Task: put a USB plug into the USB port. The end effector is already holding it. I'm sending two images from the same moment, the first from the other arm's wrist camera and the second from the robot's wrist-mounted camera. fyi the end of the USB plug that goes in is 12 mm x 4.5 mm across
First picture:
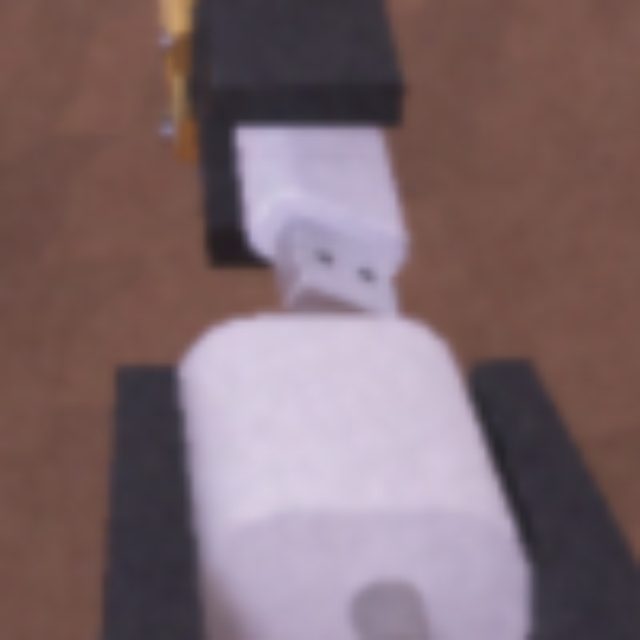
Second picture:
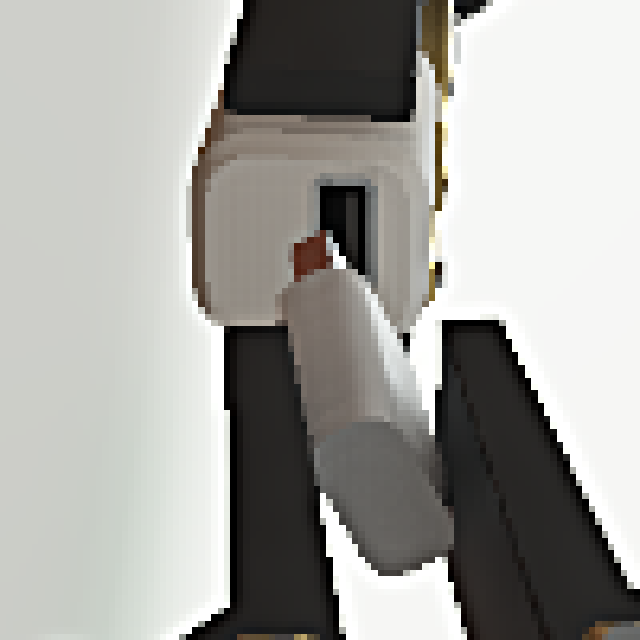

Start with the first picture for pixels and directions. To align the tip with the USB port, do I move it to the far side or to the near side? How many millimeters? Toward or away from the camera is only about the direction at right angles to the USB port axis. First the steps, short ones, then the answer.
The first picture: tip at x=341, y=316, USB port at x=334, y=394
The second picture: tip at x=332, y=282, USB port at x=343, y=235
Let g be the gap along the axis, d the offset away from the first picture's camera, and s the offset to the right in the first picture
s ≈ 2.6 mm
In the first picture it looks 7.6 mm out along the axis: 0.52 g - 0.85 d + 0.01 s = 7.6
In the second picture it looks -0.4 mm across the axis (right is positive): -0.99 d + 0.13 s = -0.4
Solving: g = 15.8 mm, d = 0.7 mm
Final answer: 0.7 mm to the near side

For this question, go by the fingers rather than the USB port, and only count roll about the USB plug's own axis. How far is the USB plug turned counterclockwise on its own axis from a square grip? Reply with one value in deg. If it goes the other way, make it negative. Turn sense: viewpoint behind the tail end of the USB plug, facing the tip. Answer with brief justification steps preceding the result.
Across its tip, its midline runs from x=291, y=295 to x=390, y=336
Square in the fingers, that would run from x=284, y=316 to x=398, y=315
So it's rolled about 28° counterclockwise
Final answer: +28

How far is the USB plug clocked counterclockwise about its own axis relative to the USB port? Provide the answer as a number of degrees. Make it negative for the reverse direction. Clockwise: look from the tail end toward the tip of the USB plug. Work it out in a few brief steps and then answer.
Across its tip, its midline runs from x=291, y=295 to x=390, y=336
Matched to the USB port, that would run from x=284, y=316 to x=398, y=315
So it's rolled about 27° counterclockwise
Final answer: +27

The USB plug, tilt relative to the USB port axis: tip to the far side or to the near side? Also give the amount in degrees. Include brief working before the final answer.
Tip at x=341, y=316
30 mm back along its center line: x=312, y=151
If it were straight, that would be at x=308, y=193
The difference has a component of 42.2 px to the near side
At about 7.7 px/mm, that's 42.2 / 7.7 = 5.5 mm
Its tail end leans asin(5.5 / 30) = 11° that way, so its tip points to the far side
Final answer: 11° to the far side
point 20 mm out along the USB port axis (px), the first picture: x=310, y=296
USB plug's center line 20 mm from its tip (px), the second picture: x=356, y=384
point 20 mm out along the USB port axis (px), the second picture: x=329, y=326
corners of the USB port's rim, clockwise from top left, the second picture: x=320, y=183, x=367, y=185, x=366, y=287, x=320, y=284
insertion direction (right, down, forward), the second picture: [0.15, -0.30, 0.94]
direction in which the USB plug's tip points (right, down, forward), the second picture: [-0.05, -0.29, 0.96]
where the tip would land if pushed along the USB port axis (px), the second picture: x=343, y=214
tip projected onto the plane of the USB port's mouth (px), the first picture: x=362, y=395
